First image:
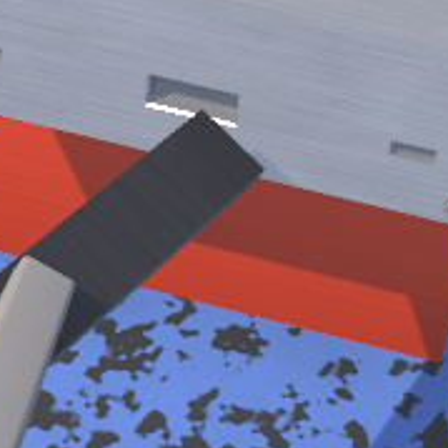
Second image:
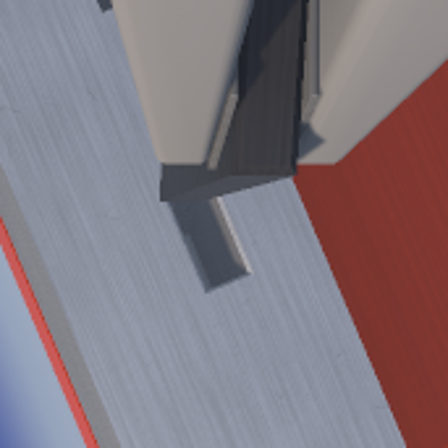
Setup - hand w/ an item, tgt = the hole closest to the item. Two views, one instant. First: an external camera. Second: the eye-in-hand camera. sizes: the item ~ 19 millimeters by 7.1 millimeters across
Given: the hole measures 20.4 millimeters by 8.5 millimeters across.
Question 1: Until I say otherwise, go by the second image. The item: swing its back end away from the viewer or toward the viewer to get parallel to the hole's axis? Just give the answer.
Away
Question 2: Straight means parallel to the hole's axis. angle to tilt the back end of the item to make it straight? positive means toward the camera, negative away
-19°
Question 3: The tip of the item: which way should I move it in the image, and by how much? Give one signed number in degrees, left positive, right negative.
-6°
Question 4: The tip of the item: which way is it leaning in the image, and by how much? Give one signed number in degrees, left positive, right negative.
6°
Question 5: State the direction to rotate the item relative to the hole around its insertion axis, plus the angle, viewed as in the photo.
counterclockwise, 23°
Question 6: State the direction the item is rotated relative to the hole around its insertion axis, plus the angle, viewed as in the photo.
clockwise, 23°
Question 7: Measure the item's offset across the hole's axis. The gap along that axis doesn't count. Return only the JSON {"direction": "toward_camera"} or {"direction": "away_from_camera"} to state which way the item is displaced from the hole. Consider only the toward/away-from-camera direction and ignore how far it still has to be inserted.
{"direction": "away_from_camera"}
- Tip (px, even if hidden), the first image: (228, 146)
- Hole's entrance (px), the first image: (192, 100)
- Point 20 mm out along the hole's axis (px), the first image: (168, 159)
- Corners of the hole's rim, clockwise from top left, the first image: (150, 76), (237, 97), (234, 125), (147, 104)
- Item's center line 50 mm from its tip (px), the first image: (93, 260)
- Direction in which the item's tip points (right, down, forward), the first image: [0.54, -0.41, 0.74]
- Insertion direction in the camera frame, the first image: [0.25, -0.61, 0.75]
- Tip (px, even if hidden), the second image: (181, 144)
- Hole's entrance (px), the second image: (206, 230)
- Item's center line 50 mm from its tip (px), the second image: (225, 110)
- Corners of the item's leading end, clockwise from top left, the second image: (167, 89), (197, 89), (193, 196), (164, 196)
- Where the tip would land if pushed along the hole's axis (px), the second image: (173, 177)
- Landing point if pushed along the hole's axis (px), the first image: (243, 106)
